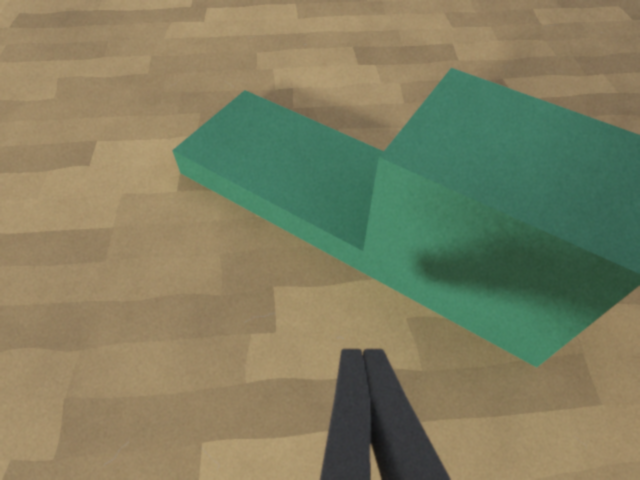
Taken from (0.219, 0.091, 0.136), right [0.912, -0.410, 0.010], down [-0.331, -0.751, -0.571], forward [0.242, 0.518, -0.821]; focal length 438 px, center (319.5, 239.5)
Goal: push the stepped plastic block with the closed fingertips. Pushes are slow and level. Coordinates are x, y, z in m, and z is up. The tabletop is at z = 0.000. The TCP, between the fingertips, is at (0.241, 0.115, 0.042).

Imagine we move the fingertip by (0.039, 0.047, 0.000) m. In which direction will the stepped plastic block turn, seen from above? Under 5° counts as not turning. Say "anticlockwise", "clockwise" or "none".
clockwise
